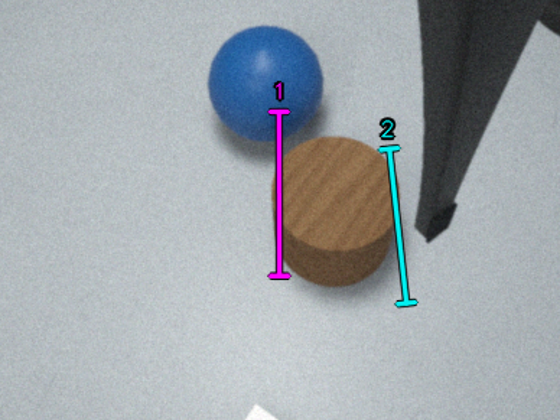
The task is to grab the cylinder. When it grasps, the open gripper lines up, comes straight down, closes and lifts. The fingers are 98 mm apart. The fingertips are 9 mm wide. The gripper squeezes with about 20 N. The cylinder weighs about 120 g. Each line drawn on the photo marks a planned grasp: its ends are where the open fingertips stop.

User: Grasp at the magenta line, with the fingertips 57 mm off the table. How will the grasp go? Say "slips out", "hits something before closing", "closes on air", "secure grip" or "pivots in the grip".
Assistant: closes on air
